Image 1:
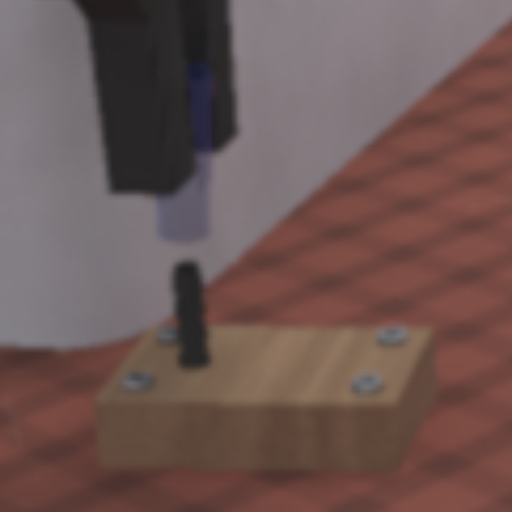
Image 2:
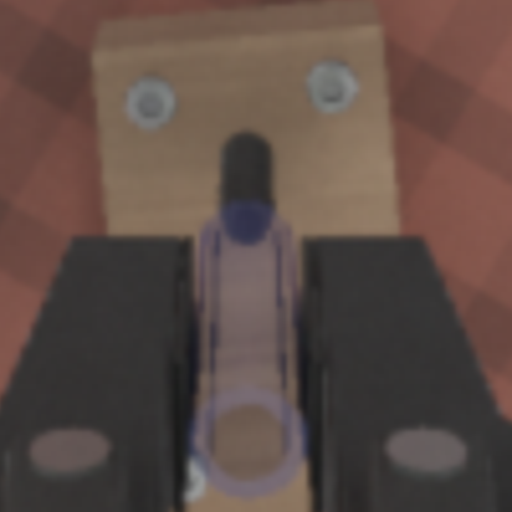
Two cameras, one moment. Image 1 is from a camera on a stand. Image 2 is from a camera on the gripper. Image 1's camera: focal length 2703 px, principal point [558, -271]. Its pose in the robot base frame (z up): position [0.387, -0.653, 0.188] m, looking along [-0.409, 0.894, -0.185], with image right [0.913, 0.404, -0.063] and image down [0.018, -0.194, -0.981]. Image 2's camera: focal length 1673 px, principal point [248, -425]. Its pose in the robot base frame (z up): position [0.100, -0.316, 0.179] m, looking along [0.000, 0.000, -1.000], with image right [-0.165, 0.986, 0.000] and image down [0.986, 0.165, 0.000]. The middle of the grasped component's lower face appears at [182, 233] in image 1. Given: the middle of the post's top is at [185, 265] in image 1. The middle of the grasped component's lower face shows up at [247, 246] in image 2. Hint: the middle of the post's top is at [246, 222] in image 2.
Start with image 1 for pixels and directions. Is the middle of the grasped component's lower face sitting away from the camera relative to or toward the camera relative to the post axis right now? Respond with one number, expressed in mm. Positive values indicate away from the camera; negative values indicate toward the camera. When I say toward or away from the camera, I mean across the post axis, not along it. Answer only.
0
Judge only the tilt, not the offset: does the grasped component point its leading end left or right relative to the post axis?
Left
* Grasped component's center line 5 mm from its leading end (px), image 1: [183, 203]
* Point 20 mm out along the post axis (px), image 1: [174, 146]
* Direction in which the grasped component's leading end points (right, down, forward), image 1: [-0.05, 0.98, 0.21]
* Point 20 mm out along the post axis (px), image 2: [246, 321]
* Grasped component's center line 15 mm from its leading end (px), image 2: [247, 345]
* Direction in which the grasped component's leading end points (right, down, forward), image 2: [0.00, -0.12, 0.99]
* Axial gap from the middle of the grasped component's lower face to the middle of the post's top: 5 mm
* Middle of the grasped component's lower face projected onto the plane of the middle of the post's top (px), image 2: [247, 222]
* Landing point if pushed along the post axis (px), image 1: [185, 265]
